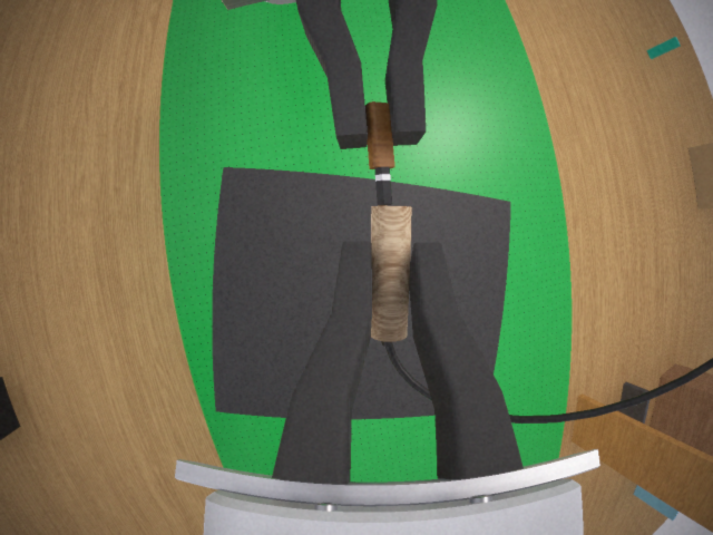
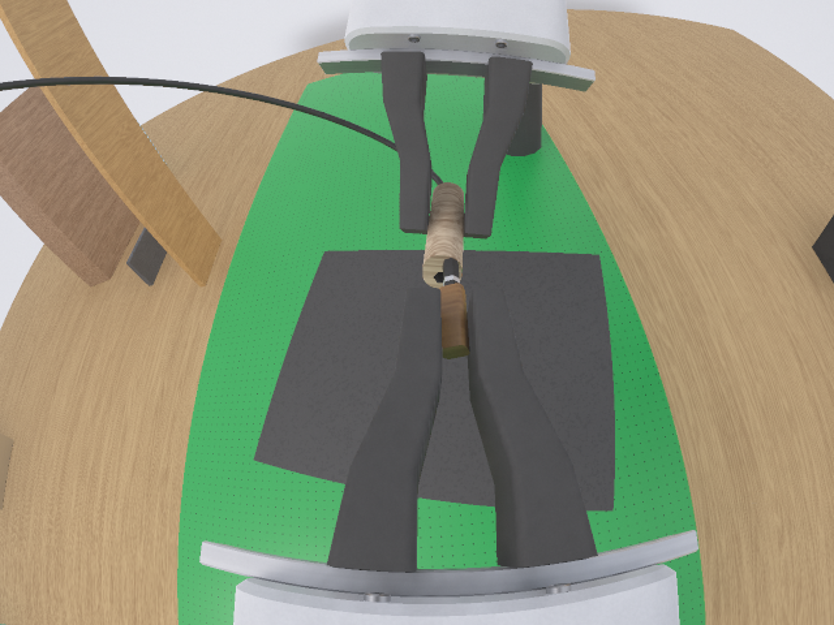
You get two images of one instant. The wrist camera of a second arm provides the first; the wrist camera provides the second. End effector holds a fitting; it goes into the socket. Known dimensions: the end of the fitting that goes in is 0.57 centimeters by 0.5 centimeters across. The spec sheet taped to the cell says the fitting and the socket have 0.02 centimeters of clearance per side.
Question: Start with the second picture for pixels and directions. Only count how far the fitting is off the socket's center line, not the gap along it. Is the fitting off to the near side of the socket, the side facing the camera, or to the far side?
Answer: near

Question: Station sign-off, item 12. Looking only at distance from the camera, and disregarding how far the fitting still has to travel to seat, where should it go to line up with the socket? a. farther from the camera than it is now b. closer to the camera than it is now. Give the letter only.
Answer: a

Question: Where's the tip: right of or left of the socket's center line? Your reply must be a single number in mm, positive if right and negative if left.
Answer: 2.5

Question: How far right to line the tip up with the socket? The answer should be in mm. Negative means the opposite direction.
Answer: -2.5

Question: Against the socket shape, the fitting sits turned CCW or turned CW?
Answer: CCW

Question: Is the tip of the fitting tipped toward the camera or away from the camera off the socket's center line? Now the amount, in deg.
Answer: toward, 1.2°
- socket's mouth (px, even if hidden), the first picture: x=390, y=206
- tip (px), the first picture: x=385, y=205
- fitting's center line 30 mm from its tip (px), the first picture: x=378, y=120
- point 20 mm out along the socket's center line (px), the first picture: x=390, y=153
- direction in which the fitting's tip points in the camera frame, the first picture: [0.07, 0.99, 0.14]
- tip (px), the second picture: x=450, y=263
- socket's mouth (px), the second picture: x=442, y=277
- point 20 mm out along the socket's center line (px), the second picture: x=438, y=321
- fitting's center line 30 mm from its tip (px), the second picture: x=453, y=335
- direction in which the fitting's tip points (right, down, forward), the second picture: [0.01, -0.79, 0.61]
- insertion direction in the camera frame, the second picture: [0.09, -0.77, 0.63]
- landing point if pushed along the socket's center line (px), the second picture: x=450, y=262
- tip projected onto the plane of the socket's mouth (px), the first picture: x=385, y=206

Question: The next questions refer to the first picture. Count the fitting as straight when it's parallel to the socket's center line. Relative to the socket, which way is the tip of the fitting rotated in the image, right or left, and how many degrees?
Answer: Right, 4.9 degrees

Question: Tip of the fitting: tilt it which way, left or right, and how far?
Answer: 4.9° to the left
